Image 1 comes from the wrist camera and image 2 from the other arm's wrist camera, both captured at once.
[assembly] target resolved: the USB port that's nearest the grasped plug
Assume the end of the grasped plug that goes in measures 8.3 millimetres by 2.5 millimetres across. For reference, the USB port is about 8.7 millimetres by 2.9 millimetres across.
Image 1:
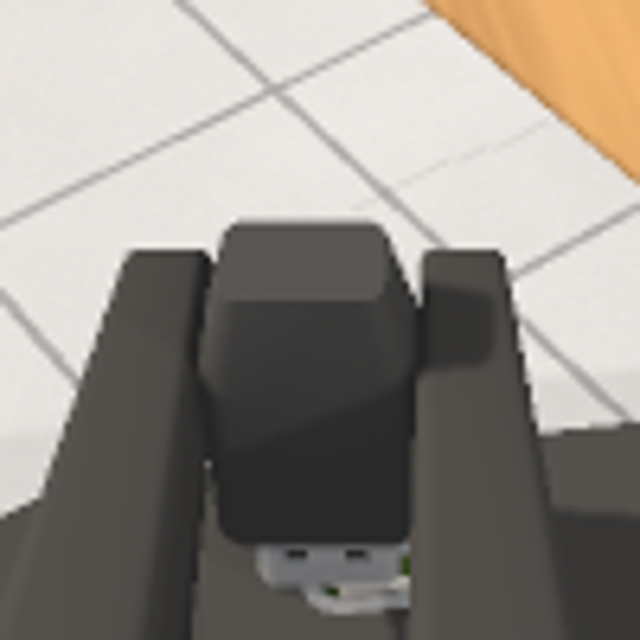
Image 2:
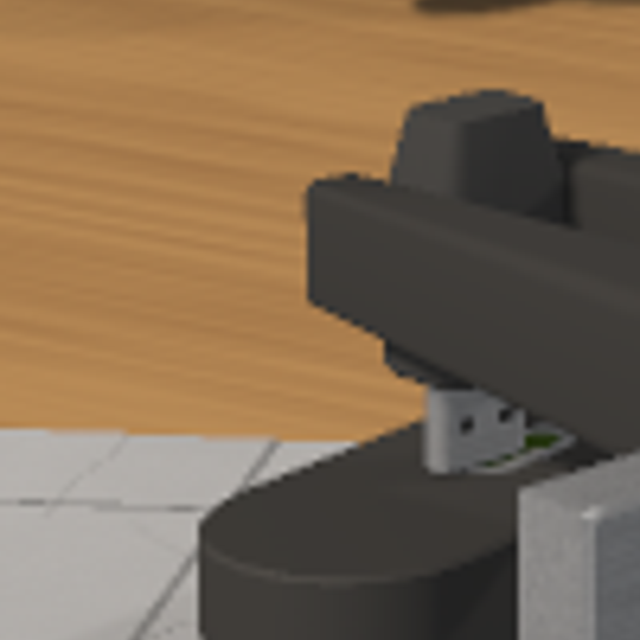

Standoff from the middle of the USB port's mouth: 0.2 mm
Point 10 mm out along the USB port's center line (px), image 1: (382, 466)
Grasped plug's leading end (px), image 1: (330, 572)
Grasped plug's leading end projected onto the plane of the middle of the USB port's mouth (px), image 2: (475, 463)
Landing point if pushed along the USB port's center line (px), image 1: (331, 574)
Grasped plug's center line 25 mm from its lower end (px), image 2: (475, 119)
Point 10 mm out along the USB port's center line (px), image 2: (513, 317)
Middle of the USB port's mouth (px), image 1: (392, 574)
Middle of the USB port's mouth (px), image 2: (514, 450)
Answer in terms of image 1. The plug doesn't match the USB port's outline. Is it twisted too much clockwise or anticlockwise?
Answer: clockwise
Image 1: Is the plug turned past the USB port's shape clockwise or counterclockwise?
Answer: clockwise
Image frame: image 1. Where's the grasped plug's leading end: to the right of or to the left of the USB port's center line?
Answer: Left
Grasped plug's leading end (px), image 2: (475, 460)
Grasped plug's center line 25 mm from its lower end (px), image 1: (303, 275)
